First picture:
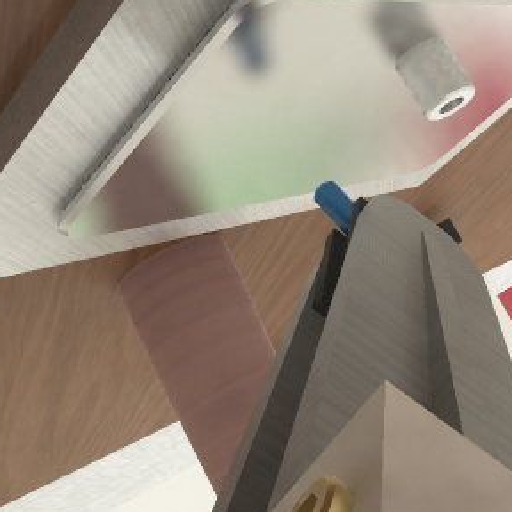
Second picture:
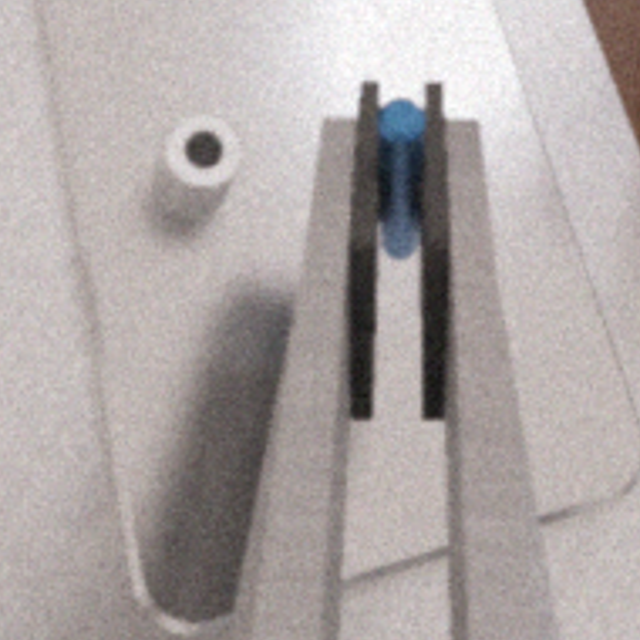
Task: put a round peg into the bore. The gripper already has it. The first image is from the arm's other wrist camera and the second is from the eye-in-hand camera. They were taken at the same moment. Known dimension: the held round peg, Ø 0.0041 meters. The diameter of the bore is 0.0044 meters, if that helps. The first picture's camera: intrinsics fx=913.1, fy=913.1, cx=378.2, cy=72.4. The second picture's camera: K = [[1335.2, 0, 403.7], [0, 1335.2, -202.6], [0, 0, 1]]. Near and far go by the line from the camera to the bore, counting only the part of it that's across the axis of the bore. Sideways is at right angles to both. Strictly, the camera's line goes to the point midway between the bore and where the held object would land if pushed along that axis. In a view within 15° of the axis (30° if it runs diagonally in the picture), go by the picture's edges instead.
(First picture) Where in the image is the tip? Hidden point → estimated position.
(322, 188)
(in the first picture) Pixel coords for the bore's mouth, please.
(451, 105)
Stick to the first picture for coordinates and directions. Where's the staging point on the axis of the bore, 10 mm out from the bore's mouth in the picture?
(486, 161)
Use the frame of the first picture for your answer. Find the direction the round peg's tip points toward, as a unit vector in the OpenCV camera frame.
[-0.65, -0.62, 0.44]
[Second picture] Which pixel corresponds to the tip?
(399, 242)
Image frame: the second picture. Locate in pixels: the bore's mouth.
(204, 149)
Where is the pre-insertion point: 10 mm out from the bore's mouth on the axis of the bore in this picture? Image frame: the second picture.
(218, 113)
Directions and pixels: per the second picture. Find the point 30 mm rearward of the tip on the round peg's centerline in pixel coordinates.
(400, 140)
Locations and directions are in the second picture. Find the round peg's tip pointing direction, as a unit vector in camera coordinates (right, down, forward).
[-0.01, 0.57, 0.82]
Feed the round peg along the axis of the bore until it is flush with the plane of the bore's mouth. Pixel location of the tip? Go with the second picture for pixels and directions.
(396, 245)
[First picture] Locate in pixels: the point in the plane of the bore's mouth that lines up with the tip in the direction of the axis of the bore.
(318, 182)
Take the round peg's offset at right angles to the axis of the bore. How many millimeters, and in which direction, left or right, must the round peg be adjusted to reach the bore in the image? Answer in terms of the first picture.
22.9 mm, right
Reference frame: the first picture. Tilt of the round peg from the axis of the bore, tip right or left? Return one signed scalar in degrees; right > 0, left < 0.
-14
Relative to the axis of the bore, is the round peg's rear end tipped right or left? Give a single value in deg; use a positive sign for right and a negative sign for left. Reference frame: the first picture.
+14
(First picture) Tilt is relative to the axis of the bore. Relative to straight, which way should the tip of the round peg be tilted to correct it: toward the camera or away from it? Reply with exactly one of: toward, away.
toward
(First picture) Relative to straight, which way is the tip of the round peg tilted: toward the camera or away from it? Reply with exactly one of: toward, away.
away
